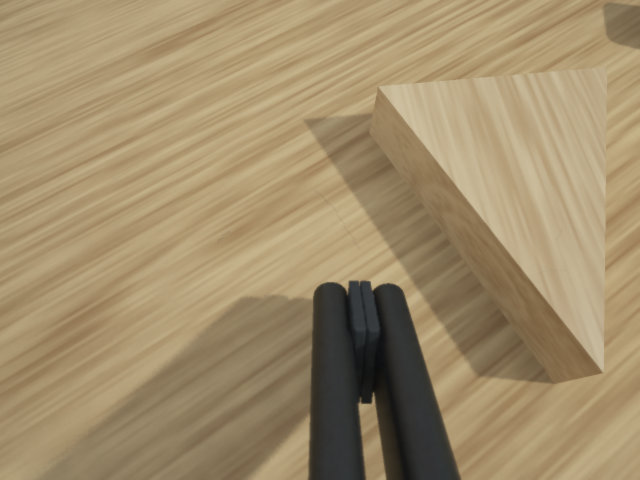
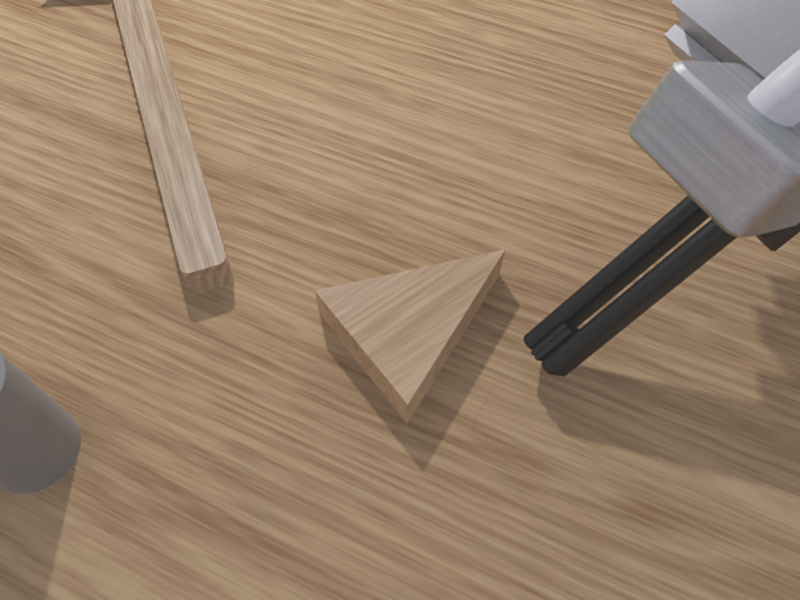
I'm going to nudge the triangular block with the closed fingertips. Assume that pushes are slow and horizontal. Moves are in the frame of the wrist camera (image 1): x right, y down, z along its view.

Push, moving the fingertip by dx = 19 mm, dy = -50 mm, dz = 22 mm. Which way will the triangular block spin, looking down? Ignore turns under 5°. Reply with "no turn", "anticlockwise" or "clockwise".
clockwise

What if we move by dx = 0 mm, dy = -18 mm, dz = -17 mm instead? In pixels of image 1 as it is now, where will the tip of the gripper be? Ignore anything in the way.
(363, 235)

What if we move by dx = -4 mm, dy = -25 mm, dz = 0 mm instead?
(337, 206)
